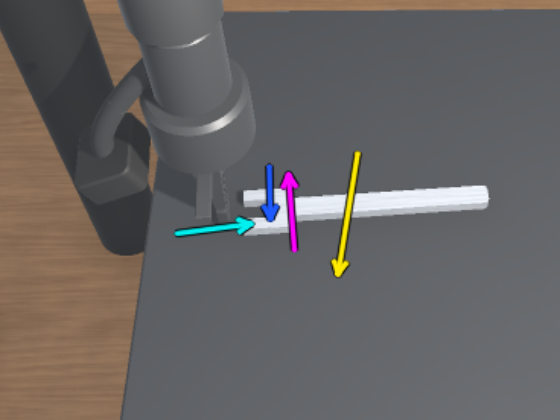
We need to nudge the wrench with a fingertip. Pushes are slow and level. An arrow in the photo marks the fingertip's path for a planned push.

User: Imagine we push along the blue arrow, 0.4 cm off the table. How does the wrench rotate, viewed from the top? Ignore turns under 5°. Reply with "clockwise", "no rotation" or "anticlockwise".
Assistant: anticlockwise
